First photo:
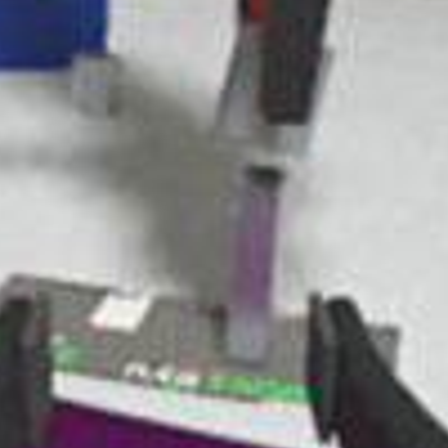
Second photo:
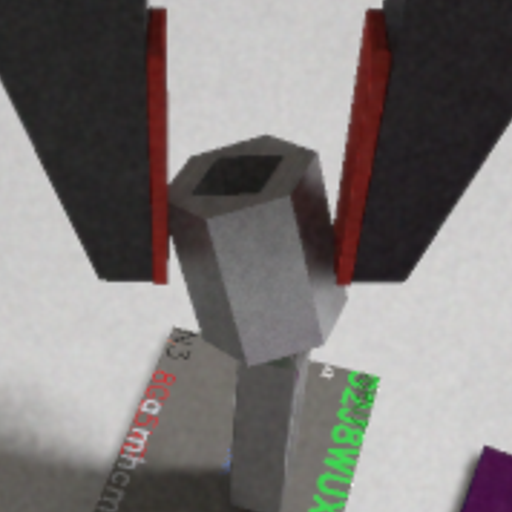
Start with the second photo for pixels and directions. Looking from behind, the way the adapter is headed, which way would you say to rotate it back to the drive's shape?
Counterclockwise.

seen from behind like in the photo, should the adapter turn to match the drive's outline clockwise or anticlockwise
anticlockwise

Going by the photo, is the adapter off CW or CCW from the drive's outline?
It's off 5° CW.

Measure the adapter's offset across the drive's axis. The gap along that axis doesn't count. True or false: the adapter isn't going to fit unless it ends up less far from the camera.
False

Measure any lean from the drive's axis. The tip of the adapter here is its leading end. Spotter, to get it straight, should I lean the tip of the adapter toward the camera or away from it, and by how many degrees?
Away from the camera, 13°

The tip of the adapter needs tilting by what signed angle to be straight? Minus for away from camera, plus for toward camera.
-13°

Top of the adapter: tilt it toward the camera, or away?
Toward

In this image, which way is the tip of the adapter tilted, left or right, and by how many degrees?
Right, 17 degrees

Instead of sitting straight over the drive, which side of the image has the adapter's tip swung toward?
Right

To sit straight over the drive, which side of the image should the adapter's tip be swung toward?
Left
